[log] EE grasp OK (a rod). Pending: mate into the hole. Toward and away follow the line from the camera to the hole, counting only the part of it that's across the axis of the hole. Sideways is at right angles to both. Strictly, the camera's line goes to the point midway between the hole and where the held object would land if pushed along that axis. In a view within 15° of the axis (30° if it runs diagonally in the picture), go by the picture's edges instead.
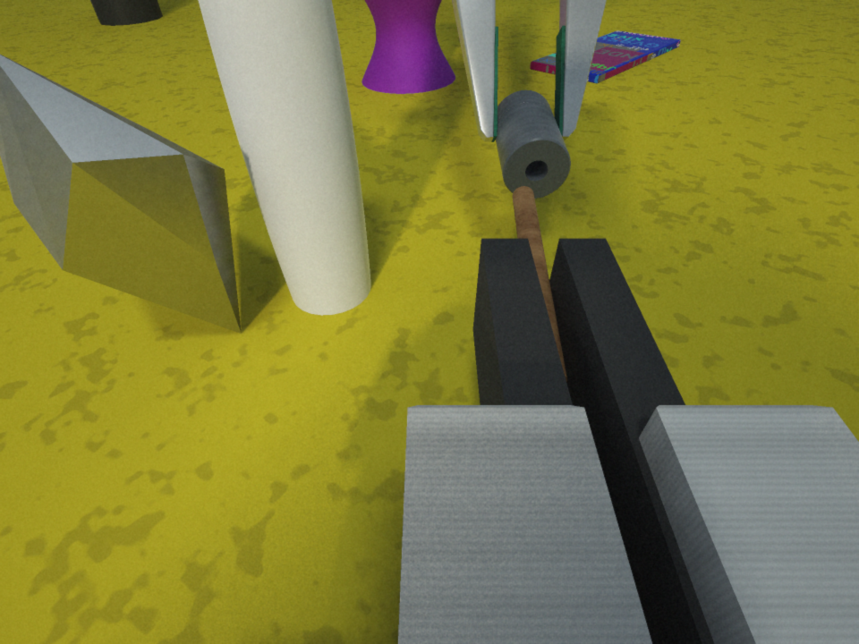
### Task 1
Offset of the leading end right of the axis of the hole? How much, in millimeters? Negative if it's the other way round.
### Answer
-4.4
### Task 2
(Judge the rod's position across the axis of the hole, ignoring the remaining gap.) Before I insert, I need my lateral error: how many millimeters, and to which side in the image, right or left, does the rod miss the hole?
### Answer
4.4 mm, left
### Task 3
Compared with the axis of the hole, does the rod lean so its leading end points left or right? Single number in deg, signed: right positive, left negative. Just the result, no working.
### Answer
3
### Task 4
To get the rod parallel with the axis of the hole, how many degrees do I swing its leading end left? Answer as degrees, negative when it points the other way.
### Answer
3
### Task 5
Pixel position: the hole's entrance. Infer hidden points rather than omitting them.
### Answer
[536, 170]
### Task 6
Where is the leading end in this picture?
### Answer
[522, 195]
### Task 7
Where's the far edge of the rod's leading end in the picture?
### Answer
[525, 203]
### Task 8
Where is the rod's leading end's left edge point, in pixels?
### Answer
[512, 198]
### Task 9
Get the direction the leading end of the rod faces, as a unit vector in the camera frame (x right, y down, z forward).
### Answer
[0.05, -0.75, 0.66]
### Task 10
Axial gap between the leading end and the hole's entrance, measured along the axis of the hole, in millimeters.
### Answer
10.6 mm
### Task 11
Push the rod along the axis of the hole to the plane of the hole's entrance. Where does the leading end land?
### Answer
[517, 171]
